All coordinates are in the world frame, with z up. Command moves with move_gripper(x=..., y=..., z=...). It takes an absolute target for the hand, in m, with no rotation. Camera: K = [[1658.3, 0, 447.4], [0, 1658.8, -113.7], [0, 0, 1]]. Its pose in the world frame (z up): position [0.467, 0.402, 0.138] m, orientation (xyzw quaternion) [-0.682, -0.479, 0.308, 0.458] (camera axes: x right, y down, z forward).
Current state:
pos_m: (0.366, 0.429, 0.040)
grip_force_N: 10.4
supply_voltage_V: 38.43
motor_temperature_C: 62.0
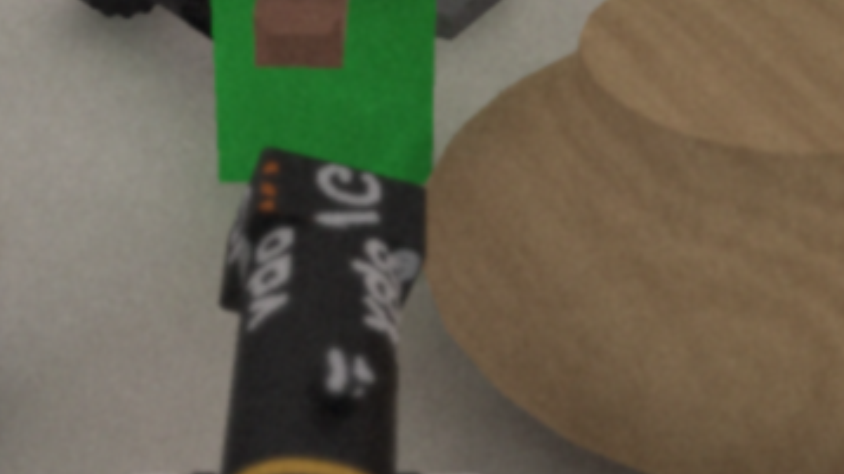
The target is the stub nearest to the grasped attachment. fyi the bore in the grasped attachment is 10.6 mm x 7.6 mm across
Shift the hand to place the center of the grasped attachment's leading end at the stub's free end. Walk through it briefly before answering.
Now at (0.366, 0.429, 0.040)
Move by (-0.026, 0.004, 0.004)
x: 0.366 - 0.026 = 0.340
y: 0.429 + 0.004 = 0.433
z: 0.040 + 0.004 = 0.044
So: move_gripper(x=0.340, y=0.433, z=0.044)

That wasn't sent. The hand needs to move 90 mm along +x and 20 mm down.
move_gripper(x=0.456, y=0.429, z=0.020)
